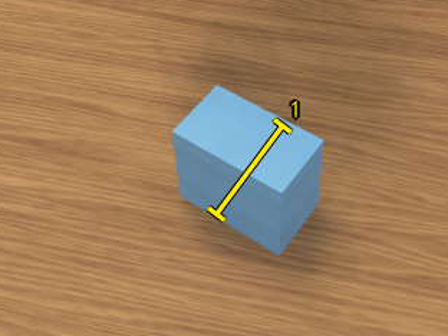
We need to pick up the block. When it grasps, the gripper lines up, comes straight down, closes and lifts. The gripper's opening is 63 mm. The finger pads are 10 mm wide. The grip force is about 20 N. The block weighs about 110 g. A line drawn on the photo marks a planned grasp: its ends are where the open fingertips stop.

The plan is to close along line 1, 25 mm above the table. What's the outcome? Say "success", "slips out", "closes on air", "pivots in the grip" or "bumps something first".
success
